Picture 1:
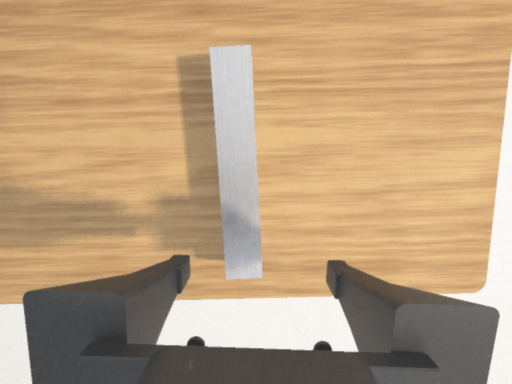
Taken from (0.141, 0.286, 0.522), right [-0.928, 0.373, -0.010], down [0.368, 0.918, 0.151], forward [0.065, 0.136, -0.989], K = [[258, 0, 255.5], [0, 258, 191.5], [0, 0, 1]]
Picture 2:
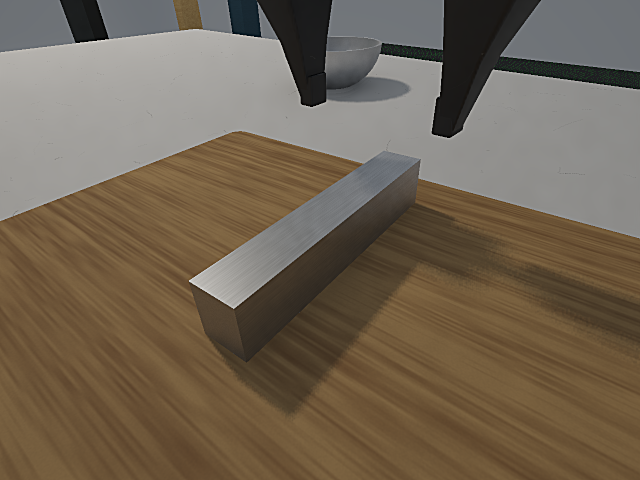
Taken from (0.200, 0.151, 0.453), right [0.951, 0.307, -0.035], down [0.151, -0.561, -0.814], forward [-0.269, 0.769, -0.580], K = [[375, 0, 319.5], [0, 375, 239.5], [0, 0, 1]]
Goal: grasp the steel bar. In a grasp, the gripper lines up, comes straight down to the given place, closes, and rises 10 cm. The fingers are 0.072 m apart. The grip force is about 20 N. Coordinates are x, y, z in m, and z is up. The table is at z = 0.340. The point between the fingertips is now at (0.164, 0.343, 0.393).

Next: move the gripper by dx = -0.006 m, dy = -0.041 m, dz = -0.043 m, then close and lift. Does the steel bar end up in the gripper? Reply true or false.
true
